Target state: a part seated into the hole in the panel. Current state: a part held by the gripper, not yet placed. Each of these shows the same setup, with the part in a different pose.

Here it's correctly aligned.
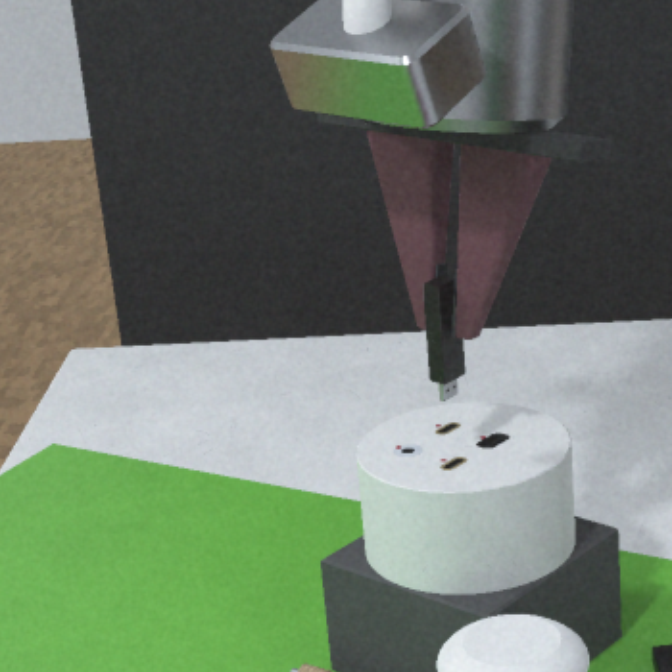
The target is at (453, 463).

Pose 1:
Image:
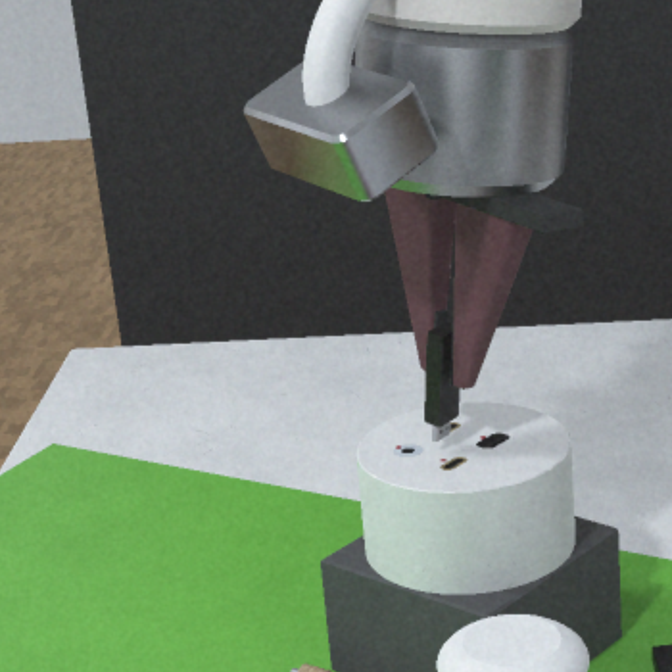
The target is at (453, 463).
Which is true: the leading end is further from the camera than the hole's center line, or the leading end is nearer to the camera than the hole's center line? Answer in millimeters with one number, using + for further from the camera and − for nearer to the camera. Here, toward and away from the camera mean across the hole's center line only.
+11.1
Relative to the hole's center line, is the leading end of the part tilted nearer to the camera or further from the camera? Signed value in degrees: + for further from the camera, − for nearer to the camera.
+5
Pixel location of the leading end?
(440, 437)
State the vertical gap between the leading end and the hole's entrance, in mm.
5.2 mm

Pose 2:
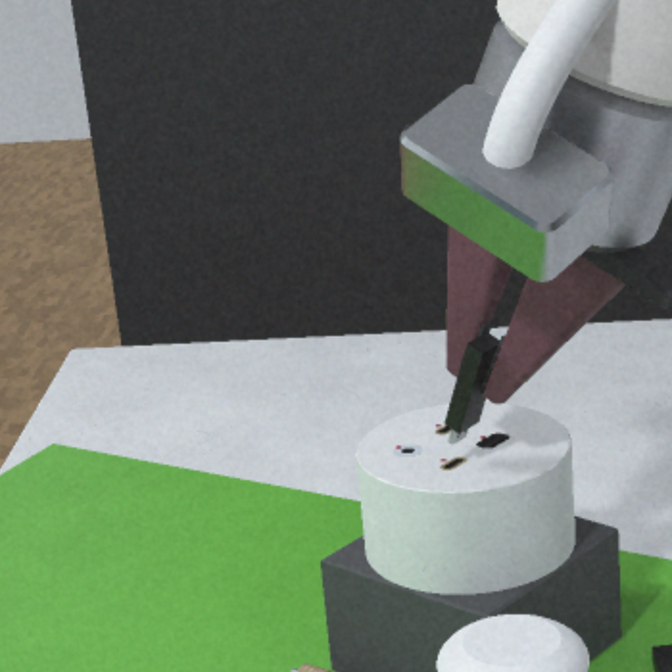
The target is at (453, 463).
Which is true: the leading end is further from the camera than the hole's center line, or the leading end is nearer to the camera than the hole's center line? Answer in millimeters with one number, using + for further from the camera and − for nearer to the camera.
-1.6
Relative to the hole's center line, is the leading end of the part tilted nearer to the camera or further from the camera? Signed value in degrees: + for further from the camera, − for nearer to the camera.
+16
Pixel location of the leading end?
(457, 439)
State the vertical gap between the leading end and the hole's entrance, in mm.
9.7 mm

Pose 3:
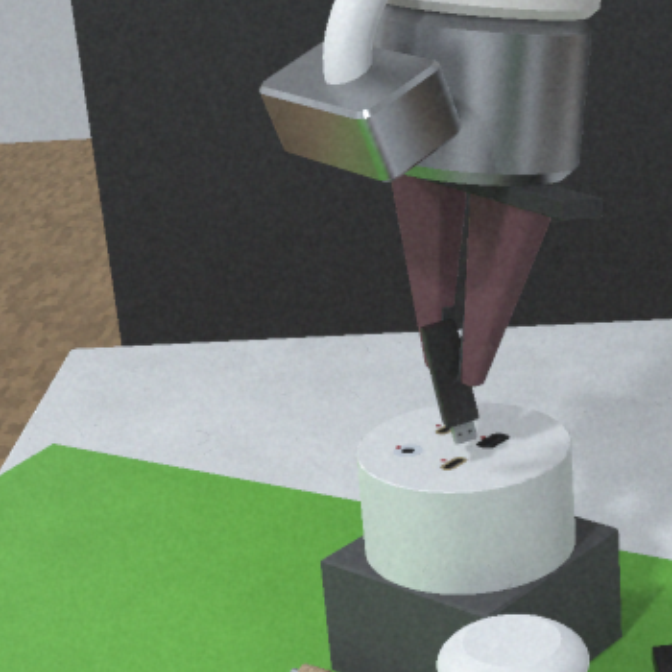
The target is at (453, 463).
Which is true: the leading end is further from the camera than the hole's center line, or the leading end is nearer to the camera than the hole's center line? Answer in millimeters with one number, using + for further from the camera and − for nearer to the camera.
-6.2
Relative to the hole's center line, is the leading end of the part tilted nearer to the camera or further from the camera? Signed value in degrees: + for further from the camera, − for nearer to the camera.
-7
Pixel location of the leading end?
(466, 441)
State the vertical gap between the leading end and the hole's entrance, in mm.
10.8 mm

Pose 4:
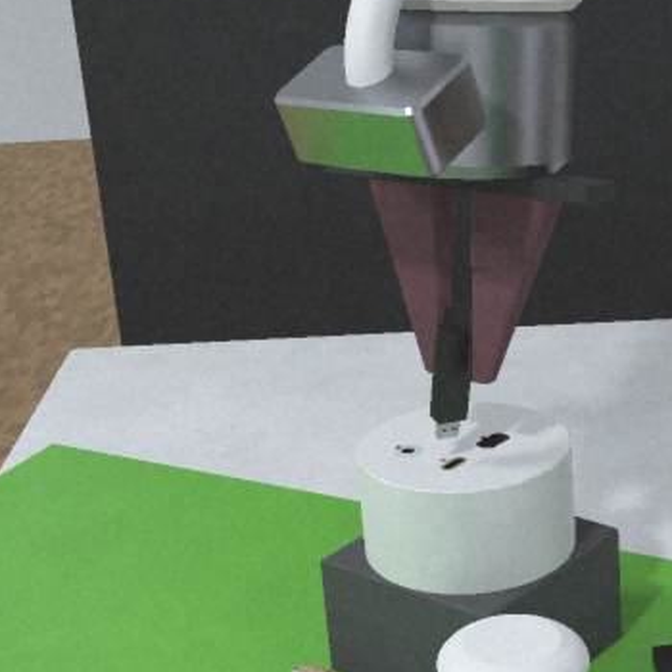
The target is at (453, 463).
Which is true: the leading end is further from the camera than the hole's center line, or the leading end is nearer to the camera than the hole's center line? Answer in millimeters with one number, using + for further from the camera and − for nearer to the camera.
+1.2
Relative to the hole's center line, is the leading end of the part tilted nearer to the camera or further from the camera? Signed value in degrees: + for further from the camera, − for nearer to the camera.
+4
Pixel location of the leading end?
(446, 436)
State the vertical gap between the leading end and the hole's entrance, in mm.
9.7 mm

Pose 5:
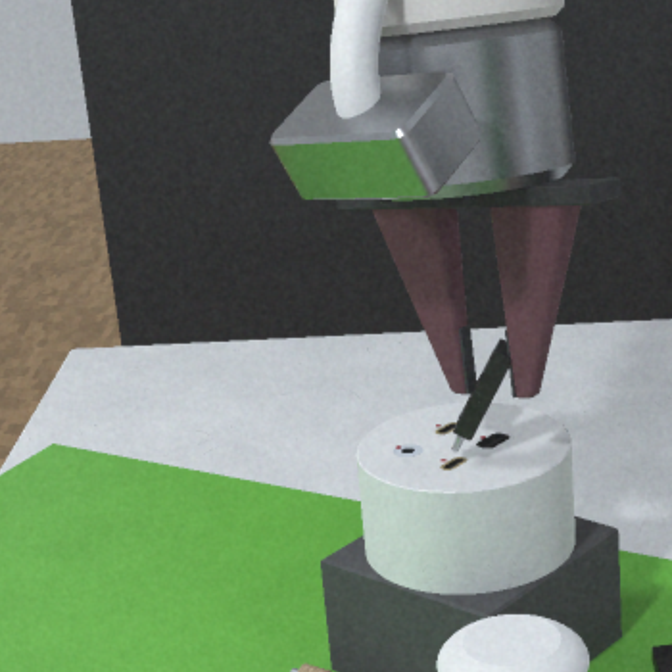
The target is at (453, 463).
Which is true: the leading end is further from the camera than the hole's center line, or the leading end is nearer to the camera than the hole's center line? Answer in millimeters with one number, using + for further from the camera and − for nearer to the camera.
+1.0
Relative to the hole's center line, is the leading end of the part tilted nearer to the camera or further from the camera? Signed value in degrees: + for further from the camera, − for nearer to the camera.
+9
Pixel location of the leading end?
(455, 446)
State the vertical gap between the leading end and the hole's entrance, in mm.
5.9 mm

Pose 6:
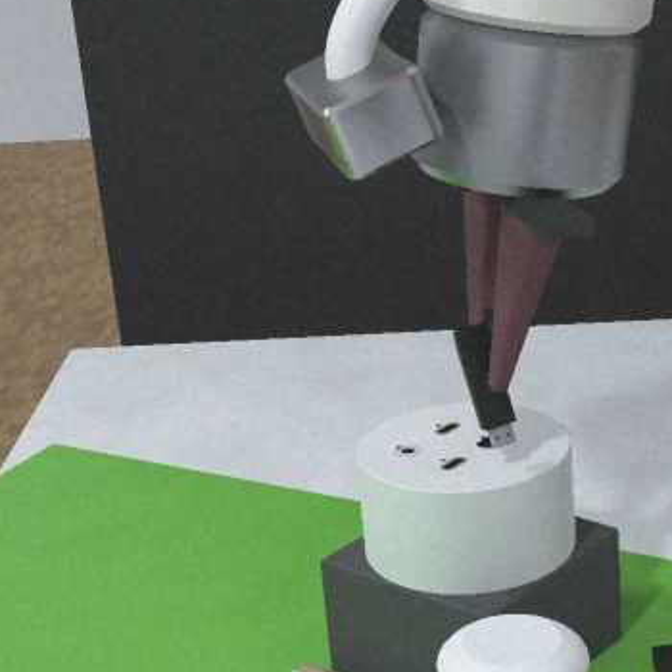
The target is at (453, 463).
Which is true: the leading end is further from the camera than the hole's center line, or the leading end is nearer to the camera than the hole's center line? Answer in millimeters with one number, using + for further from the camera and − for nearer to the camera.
-8.3
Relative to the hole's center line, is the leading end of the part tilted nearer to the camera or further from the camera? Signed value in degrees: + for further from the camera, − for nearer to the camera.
-14
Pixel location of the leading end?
(504, 445)
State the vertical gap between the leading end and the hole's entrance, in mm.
9.3 mm

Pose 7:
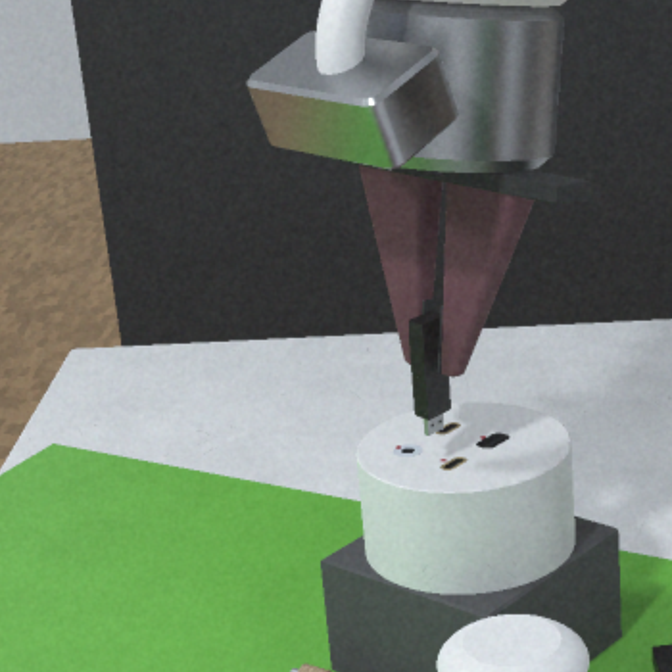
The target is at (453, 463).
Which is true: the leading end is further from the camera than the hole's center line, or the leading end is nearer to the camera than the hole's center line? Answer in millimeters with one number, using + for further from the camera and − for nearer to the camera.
-2.2
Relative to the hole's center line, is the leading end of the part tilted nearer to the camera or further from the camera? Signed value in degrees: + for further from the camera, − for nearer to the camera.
+2
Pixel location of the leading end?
(434, 431)
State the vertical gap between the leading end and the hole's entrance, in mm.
13.4 mm
